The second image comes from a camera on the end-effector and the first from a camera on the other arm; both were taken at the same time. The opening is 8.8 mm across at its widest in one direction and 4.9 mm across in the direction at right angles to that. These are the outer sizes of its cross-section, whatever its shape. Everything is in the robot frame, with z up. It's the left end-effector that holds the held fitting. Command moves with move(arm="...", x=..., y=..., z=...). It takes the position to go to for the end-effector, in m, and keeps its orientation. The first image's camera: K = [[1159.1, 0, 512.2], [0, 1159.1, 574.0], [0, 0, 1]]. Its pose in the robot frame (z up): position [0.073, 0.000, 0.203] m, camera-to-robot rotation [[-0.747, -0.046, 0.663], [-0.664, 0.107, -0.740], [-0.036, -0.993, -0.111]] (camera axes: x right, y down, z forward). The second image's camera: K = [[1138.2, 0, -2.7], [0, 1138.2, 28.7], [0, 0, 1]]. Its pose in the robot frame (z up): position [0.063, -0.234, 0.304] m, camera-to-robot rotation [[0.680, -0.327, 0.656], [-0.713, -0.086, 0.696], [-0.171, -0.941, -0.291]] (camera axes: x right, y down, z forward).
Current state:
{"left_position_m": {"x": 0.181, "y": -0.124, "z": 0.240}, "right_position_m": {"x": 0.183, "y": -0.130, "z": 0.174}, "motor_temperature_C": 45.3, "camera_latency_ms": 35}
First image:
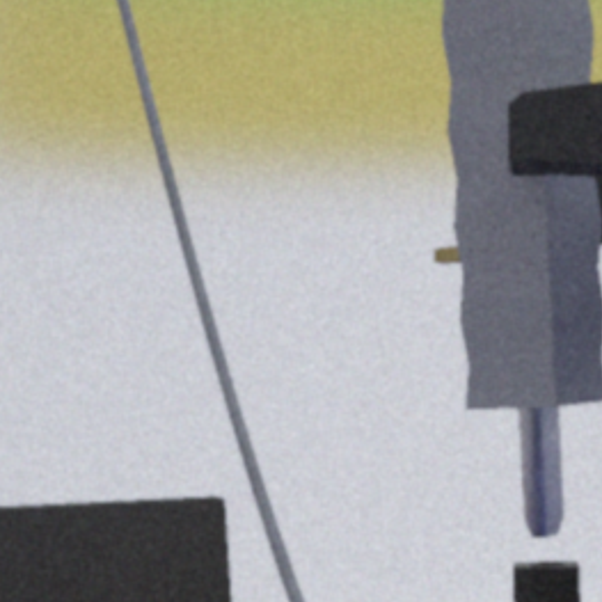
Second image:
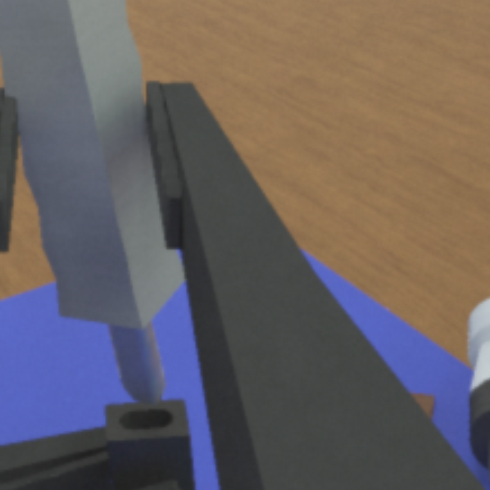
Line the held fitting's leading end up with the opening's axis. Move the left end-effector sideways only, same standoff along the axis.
move(arm="left", x=0.181, y=-0.124, z=0.240)

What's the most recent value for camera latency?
35 ms
